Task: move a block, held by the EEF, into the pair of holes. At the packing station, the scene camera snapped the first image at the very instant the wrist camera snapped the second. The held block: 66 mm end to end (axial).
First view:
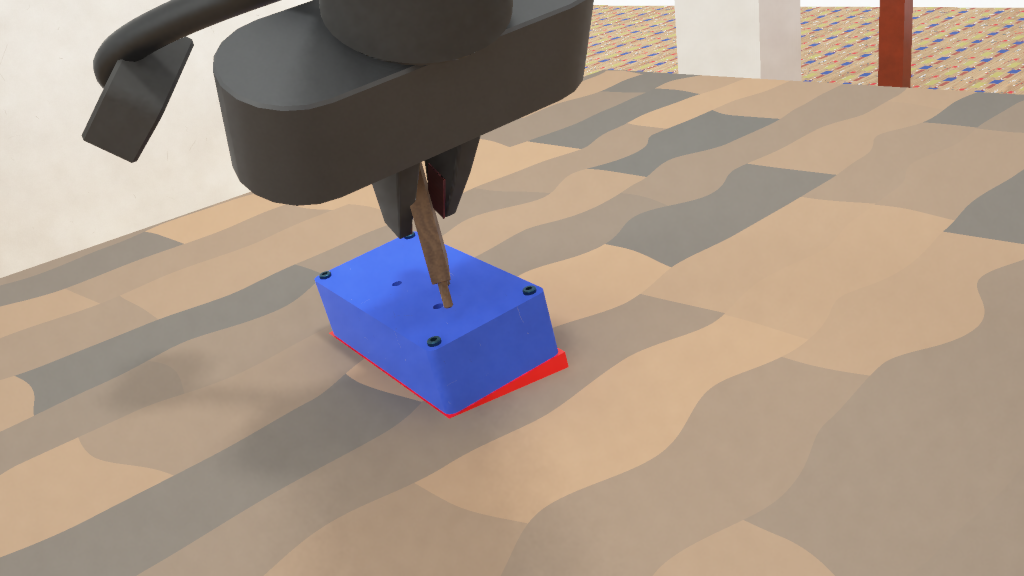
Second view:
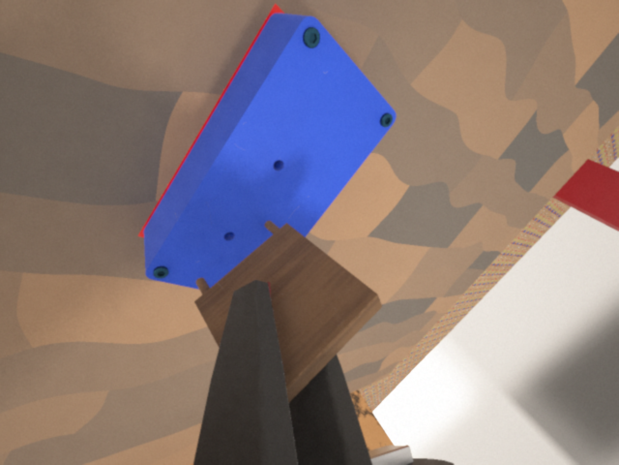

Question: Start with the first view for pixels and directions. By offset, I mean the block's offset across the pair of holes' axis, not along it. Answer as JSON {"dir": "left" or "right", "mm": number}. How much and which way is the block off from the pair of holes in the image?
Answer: {"dir": "right", "mm": 13}

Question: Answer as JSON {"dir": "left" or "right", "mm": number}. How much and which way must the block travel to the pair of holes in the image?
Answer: {"dir": "left", "mm": 13}

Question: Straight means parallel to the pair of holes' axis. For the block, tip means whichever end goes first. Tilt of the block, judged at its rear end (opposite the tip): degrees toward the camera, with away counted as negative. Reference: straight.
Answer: -12°

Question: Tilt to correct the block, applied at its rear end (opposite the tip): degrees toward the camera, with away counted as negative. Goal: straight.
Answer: 12°

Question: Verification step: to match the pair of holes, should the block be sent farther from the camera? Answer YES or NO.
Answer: YES

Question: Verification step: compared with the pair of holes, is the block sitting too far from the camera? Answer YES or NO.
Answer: NO

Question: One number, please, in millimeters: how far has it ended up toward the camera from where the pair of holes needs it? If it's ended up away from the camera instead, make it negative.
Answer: +20 mm
